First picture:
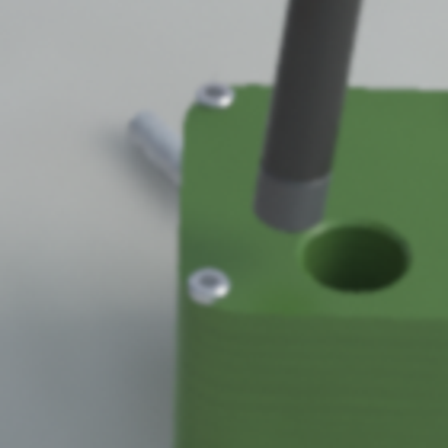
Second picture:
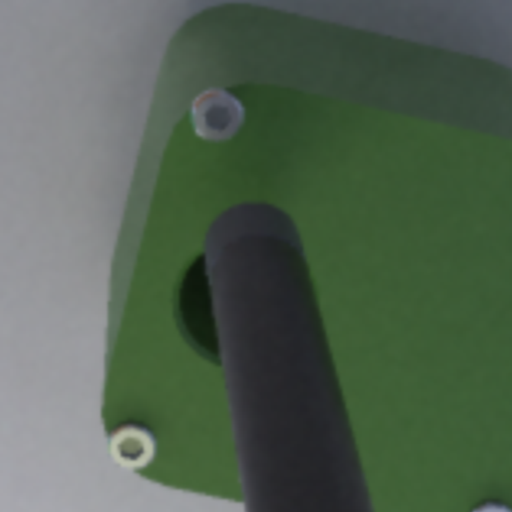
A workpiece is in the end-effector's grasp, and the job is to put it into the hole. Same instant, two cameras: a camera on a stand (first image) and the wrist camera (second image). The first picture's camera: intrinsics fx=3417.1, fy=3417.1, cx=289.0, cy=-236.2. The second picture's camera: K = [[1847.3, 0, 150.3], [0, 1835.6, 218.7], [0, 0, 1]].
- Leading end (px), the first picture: (287, 214)
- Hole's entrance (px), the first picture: (354, 255)
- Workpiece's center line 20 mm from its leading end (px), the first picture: (304, 116)
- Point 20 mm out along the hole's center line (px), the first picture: (360, 162)
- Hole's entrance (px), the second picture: (245, 302)
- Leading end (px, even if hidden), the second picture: (251, 242)
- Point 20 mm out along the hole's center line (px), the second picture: (253, 358)
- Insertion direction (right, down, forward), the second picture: [0.00, -0.31, 0.95]
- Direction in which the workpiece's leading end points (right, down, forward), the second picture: [-0.04, -0.42, 0.91]
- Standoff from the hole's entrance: 11 mm
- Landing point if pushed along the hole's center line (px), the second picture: (247, 216)
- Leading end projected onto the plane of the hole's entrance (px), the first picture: (284, 263)
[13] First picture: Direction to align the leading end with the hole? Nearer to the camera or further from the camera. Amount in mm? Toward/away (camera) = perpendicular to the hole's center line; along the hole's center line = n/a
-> Further, 3 mm
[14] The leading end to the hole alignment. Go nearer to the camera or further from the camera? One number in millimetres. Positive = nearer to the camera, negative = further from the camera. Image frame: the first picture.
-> -3
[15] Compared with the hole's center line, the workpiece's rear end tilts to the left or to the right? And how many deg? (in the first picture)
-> Right, 6°
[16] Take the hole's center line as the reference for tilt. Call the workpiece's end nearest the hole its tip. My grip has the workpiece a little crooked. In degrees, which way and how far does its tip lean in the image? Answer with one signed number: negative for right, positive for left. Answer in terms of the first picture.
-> 6°
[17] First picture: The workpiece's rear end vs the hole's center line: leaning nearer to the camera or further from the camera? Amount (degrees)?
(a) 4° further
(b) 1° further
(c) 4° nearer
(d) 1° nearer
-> a
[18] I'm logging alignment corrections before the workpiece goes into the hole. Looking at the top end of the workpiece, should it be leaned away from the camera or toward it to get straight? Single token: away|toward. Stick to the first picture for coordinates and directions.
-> toward
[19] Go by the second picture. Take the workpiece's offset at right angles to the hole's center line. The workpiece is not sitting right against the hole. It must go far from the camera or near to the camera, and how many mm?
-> Far from the camera, by 12 mm.
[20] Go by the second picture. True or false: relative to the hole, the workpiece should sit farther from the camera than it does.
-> True
